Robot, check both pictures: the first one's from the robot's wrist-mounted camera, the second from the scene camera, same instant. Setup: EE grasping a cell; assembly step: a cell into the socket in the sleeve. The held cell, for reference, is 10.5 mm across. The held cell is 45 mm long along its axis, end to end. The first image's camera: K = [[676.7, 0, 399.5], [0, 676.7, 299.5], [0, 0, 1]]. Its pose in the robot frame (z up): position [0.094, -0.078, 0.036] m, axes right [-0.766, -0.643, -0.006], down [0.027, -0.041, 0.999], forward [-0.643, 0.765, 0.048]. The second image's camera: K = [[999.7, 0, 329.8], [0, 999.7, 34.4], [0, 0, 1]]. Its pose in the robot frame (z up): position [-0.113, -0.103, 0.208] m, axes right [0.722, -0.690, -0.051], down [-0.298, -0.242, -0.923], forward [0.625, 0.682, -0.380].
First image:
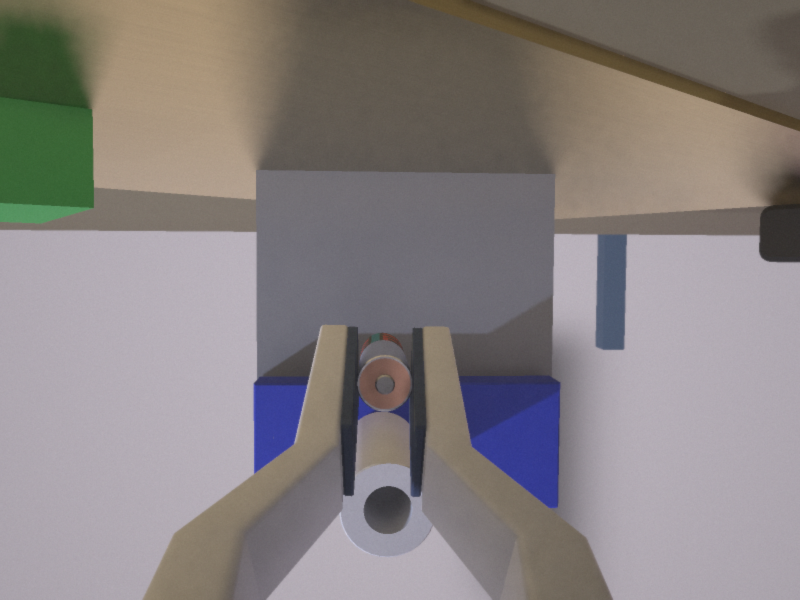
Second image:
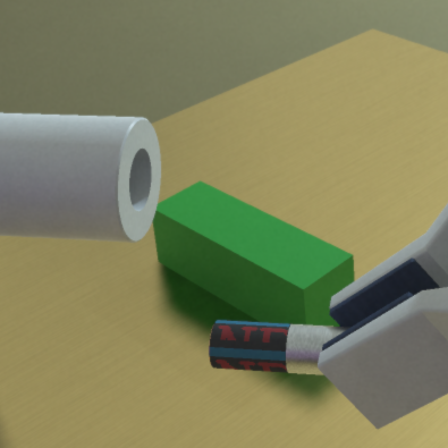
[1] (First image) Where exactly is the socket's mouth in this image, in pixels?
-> (388, 510)
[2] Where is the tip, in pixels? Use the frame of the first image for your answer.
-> (382, 353)
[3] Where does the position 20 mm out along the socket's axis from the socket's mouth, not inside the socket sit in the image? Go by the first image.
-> (391, 540)
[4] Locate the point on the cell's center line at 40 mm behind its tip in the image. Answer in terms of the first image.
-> (384, 380)
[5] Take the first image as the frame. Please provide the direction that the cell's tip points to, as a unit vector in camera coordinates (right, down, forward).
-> [-0.04, -0.05, 1.00]
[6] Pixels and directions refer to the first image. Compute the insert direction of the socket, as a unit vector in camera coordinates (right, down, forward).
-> [-0.05, -0.05, 1.00]
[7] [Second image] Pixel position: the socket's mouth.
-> (140, 179)
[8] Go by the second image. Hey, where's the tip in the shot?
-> (214, 343)
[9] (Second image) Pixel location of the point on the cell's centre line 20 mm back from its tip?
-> (300, 348)
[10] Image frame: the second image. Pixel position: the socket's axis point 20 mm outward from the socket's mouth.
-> (232, 183)
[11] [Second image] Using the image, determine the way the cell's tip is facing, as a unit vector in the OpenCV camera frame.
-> [-0.99, -0.01, 0.15]
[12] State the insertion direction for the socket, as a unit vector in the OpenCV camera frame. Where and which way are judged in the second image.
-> [-0.99, -0.01, 0.17]
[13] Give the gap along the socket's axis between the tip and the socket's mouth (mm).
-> 11.2 mm
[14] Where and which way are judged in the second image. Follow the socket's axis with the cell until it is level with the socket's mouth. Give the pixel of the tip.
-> (167, 340)
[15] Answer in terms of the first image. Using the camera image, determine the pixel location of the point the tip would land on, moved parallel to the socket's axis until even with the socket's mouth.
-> (381, 348)
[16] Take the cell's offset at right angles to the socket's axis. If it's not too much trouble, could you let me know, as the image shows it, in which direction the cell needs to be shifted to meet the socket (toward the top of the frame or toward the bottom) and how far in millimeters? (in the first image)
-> Toward the bottom of the frame, 43.8 mm
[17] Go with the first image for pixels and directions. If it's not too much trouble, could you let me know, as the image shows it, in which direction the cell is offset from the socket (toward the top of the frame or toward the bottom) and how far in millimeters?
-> Toward the top of the frame, 43.8 mm
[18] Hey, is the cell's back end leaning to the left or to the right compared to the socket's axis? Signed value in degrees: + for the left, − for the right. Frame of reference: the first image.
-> 1
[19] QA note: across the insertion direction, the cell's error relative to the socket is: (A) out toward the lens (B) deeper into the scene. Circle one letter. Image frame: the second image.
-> B
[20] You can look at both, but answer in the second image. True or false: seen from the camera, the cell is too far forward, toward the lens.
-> False
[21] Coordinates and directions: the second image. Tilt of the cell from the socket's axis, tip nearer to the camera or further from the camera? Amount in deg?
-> Nearer, 1°
